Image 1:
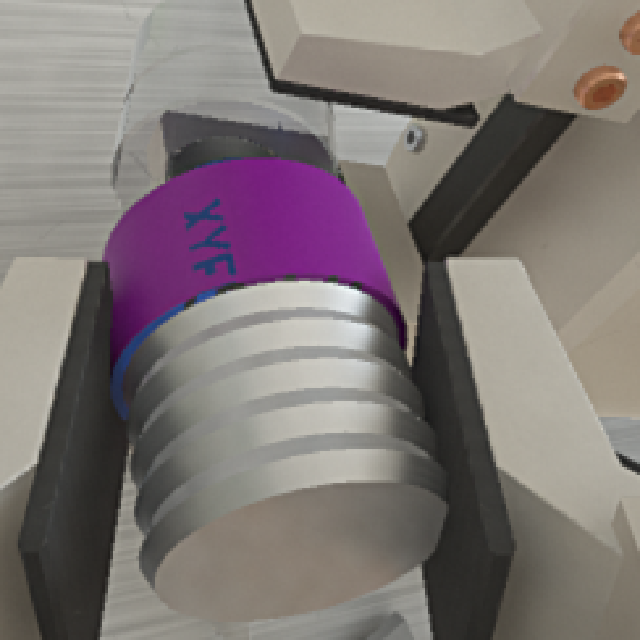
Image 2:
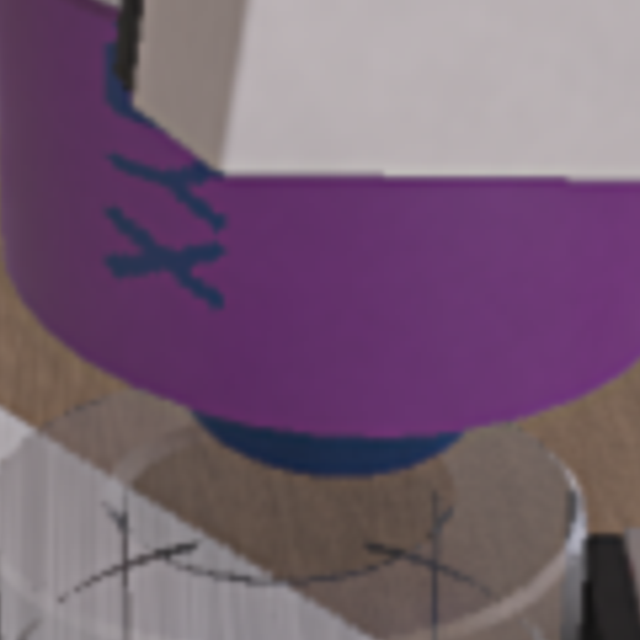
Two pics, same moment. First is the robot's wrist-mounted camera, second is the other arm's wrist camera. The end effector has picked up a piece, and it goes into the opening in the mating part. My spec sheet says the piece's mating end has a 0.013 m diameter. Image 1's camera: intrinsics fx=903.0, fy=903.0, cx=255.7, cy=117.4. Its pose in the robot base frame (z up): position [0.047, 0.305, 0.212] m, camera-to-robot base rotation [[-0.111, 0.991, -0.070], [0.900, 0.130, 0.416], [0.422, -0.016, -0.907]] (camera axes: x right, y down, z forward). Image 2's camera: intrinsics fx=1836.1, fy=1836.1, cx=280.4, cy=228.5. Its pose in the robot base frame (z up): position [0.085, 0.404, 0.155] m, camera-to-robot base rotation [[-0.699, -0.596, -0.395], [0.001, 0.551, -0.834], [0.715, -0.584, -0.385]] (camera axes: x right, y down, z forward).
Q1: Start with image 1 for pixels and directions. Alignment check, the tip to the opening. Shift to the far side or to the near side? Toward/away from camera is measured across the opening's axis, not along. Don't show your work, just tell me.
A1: far side
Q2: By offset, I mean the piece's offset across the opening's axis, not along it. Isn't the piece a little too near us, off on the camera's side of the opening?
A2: Yes
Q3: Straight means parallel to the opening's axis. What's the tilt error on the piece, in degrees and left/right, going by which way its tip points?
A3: 11° left
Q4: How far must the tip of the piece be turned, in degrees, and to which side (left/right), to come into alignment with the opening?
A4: 11 degrees, right
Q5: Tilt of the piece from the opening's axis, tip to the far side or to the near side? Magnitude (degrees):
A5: near side, 1°
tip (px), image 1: (224,200)
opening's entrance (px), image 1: (225,186)
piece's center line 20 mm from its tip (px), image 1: (260,361)
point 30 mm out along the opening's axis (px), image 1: (213,431)
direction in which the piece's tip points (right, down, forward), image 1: [-0.19, -0.66, 0.73]
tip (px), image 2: (330,385)
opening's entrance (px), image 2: (280,487)
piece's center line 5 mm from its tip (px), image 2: (337,284)
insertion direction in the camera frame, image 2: [0.00, 0.94, 0.34]
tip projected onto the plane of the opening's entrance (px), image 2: (329,479)
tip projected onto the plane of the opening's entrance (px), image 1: (225,172)
